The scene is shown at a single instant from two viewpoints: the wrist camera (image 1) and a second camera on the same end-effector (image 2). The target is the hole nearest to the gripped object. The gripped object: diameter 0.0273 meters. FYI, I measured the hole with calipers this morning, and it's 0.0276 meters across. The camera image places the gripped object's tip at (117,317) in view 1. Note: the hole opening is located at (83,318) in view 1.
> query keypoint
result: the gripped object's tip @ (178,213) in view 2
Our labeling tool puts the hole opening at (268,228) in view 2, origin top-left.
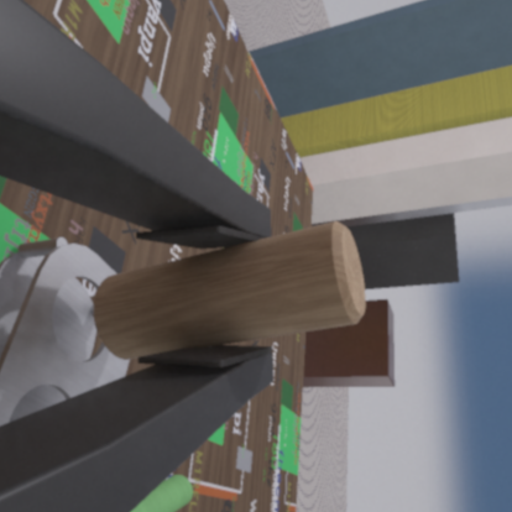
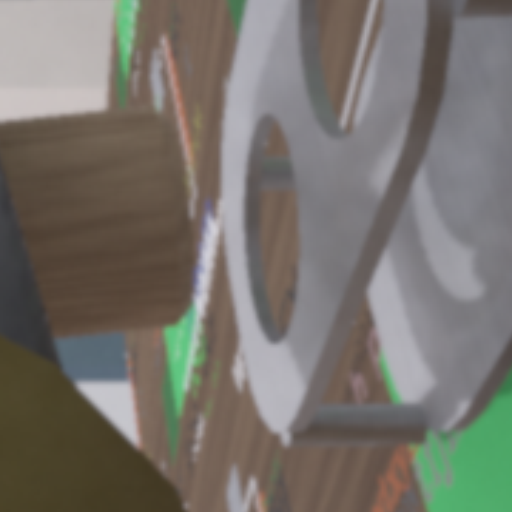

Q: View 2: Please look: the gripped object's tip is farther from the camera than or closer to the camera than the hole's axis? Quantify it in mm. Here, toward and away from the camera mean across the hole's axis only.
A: farther, 3.6 mm
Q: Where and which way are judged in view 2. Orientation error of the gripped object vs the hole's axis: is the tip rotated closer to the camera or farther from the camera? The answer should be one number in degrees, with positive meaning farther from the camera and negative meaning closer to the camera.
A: -3
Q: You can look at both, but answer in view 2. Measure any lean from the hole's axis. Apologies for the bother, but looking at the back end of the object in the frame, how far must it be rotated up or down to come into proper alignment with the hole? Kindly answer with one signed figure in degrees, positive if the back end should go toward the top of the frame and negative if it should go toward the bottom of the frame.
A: +5°
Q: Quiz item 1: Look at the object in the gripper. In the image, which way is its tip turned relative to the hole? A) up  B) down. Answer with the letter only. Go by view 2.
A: A
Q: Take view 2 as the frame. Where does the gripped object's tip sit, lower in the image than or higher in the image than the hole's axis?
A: higher
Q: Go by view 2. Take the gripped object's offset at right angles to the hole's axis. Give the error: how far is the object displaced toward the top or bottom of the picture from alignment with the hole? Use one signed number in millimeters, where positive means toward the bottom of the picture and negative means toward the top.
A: -1.9 mm
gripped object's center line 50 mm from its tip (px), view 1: (261,289)
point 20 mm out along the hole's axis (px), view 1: (135,315)
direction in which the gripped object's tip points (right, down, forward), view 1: [-0.90, 0.17, 0.40]
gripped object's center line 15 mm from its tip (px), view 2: (56,225)
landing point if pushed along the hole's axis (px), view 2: (261,212)
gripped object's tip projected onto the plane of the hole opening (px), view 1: (92,319)
